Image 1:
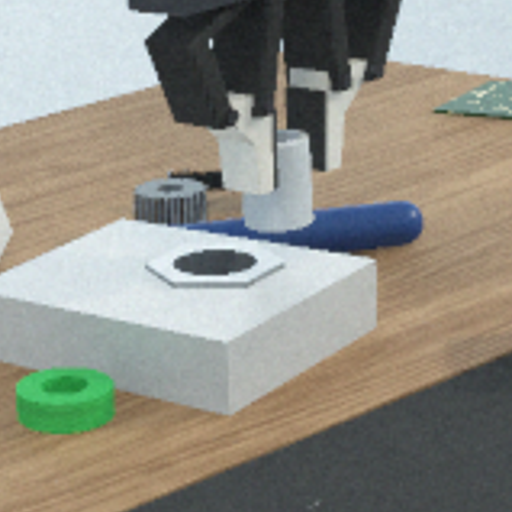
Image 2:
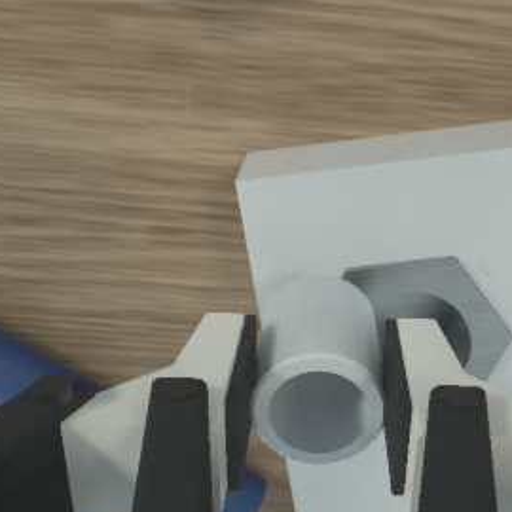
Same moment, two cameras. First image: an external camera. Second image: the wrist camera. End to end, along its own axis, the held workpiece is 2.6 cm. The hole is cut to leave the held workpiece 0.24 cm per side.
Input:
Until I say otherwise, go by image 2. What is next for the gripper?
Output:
Shift the held workpiece 16.3 mm right and 12.1 mm away from the camera. Then push it straight in.
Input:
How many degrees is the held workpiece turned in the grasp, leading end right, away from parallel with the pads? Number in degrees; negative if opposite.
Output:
-1
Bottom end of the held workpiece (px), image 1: [278, 221]
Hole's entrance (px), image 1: [214, 262]
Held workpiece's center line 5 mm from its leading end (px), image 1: [277, 205]
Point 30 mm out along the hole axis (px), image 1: [211, 165]
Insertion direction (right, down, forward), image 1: [0.10, 0.94, 0.32]
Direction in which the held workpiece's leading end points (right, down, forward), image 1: [0.13, 0.94, 0.30]
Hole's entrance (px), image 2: [408, 348]
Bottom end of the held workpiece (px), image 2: [319, 325]
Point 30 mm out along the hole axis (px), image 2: [427, 442]
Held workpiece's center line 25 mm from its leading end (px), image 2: [318, 409]
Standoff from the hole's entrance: 9.8 mm
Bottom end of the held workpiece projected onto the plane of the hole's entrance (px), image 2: [320, 301]
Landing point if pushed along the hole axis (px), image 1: [279, 253]
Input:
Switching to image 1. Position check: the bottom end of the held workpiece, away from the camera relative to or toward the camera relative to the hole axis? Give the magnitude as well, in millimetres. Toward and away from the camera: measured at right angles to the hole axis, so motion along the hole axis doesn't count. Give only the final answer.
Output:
Away, 6.6 mm
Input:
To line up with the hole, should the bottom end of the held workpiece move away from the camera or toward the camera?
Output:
Toward
